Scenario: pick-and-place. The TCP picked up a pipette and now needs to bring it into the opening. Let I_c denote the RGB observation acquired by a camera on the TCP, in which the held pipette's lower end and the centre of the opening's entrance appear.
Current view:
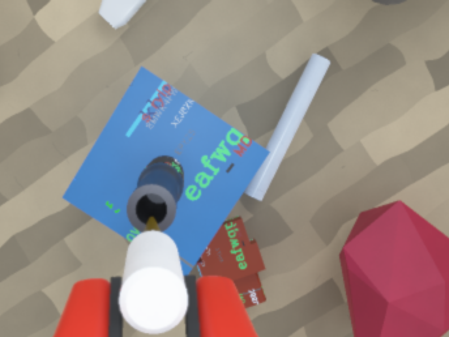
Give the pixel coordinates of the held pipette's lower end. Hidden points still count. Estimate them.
(151,219)
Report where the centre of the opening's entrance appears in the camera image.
(151,209)
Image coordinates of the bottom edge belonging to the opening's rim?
(151,225)
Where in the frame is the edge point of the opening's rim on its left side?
(135,209)
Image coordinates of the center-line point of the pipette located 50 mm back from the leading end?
(152,251)
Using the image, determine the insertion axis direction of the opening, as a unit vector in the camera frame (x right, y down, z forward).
[0.05, -0.25, 0.97]
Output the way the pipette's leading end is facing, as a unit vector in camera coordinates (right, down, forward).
[0.00, -0.25, 0.97]
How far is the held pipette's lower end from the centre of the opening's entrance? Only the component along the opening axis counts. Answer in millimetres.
Unclear when looking along the axis: probably 0 to 11 mm. A look from the side would help.
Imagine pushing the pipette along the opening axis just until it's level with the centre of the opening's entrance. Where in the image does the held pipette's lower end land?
(152,218)
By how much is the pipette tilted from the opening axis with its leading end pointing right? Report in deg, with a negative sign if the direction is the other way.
-3
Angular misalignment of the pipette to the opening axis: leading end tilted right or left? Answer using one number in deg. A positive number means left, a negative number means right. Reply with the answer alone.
3
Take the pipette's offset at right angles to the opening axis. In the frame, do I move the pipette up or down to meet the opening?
up
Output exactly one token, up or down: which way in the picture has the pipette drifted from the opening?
down
